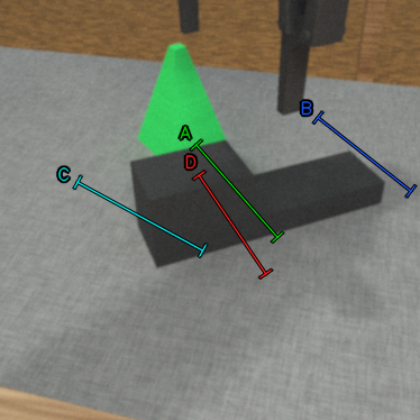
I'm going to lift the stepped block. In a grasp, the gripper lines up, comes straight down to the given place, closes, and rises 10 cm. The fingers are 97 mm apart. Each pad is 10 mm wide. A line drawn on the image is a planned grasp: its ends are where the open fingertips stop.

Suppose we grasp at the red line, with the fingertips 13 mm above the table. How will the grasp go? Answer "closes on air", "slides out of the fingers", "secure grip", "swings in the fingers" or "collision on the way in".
secure grip
